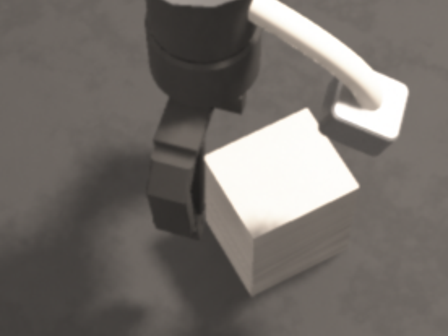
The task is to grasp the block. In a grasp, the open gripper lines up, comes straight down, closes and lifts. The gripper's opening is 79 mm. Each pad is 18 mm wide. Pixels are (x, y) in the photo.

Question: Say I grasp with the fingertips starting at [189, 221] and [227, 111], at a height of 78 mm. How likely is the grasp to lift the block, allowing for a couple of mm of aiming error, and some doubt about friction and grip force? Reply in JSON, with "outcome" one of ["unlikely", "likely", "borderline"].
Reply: {"outcome": "unlikely"}
